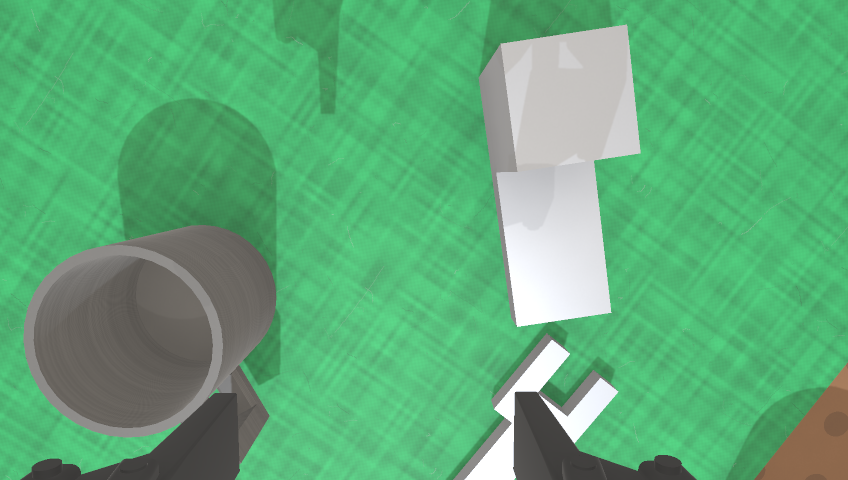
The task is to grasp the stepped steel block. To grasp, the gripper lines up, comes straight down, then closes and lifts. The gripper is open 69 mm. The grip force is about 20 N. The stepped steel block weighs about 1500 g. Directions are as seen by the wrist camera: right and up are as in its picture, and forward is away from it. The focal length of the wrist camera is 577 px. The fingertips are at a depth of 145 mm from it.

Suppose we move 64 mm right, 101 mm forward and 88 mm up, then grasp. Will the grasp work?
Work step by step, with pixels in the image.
Open fingertips: (464, 146) and (626, 147)
Their height above the table: 27 mm
Way in: clear.
The fingers overlap it by 44 mm from their tips.
Width at the pads: 46 mm
Once gripped, the pads press on it about 5° from head-on.
Weight: about 1500 g
Center of mass: (549, 149), 2 mm horizontally from the middle of where it's gripped
The pads can hold that.
Answer: Yes

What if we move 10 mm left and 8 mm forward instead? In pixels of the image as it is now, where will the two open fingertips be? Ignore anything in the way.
(208, 423) and (470, 421)

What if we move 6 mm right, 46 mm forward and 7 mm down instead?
(301, 408) and (510, 407)

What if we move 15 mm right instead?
(298, 432) and (574, 431)
